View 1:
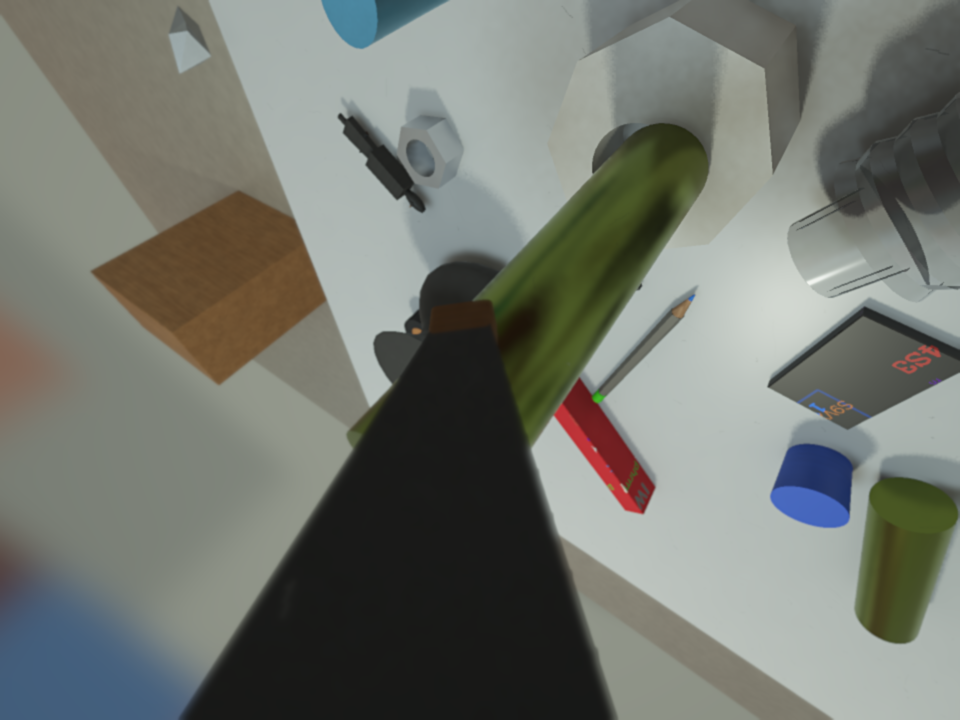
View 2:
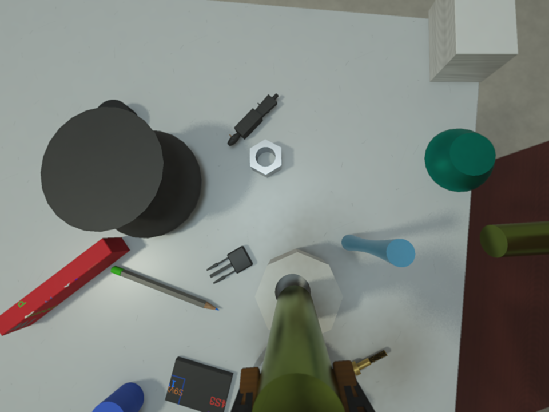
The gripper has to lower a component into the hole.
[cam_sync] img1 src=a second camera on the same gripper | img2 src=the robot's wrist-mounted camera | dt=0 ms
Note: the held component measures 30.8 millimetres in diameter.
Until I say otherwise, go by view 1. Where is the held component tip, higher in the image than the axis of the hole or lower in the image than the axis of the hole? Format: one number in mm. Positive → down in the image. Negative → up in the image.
-3.0
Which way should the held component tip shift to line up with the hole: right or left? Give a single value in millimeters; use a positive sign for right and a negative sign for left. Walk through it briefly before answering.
Tip at x=658, y=172, hole at x=633, y=170
Gap along the axis ≈ 1.6 mm
Pushed straight in, it lands at x=660, y=169
Its miss has a component of 25.9 px right
Scale that way ≈ 2.91 px/mm
Offset = 25.9 / 2.91 = 8.9 mm
=> -8.9
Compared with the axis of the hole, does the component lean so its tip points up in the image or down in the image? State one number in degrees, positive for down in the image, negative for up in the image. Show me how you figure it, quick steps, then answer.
Tip at x=658, y=172
50 mm back along its center line: x=593, y=253
If it were straight, that would be at x=594, y=251
The difference has a component of 3.0 px down in the image
At about 2.97 px/mm, that's 3.0 / 2.97 = 1.0 mm
Its tail end leans asin(1.0 / 50) = 1° that way, so its tip points up in the image
=> -1
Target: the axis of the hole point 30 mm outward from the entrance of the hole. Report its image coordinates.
x=596, y=211
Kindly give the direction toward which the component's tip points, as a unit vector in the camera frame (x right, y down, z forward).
[0.57, -0.67, 0.48]
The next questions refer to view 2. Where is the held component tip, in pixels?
x=294, y=303
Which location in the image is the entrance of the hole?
x=292, y=292
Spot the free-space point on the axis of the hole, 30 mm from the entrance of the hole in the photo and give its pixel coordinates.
x=293, y=302
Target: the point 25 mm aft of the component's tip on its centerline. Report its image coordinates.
x=295, y=313
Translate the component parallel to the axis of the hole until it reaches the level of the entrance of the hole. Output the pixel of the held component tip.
x=294, y=303
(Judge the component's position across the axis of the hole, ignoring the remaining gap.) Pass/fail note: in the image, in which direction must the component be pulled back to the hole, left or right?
Left
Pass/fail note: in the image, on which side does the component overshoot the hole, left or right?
Right
